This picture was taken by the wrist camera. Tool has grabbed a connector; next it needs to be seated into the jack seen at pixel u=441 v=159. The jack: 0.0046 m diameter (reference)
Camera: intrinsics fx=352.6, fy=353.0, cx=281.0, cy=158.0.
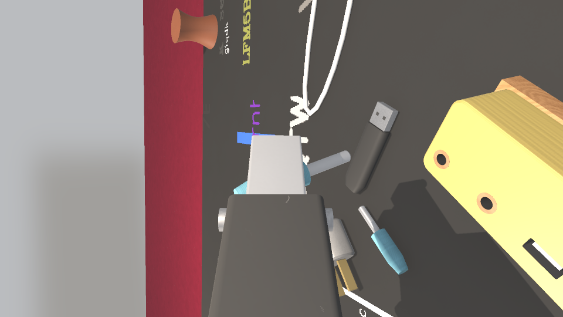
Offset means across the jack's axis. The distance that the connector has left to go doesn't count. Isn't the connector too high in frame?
Yes
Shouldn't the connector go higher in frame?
No
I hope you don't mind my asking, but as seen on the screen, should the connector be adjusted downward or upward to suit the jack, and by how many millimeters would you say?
Downward, 11 mm
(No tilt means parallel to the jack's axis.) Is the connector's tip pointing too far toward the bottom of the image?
No
